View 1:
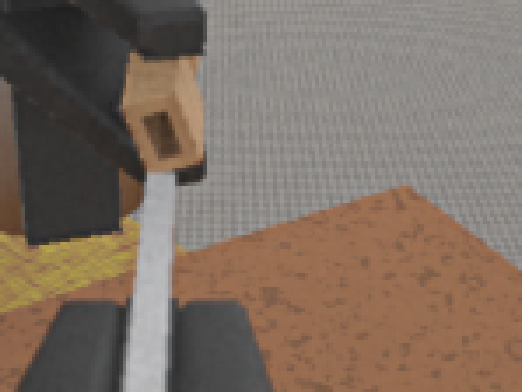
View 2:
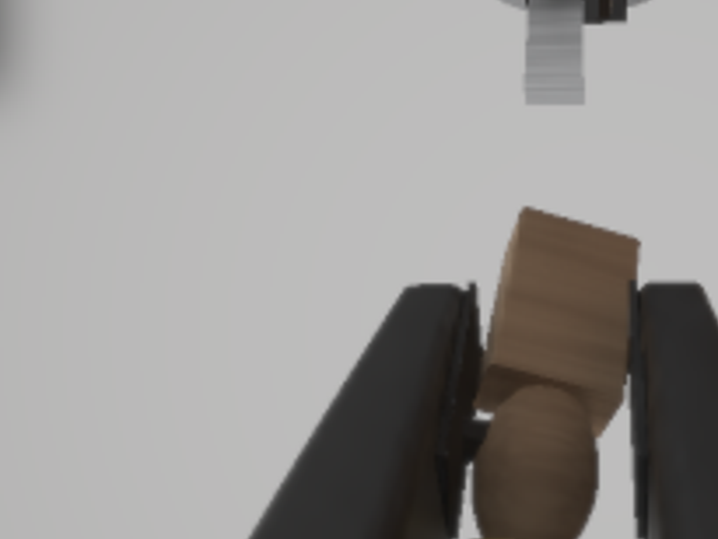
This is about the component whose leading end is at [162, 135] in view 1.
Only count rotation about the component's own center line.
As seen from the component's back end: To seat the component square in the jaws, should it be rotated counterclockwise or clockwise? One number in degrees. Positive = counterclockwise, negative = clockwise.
18

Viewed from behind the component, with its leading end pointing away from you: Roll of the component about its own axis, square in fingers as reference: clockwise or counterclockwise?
Clockwise

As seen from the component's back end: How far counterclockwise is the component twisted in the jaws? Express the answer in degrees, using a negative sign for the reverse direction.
-18
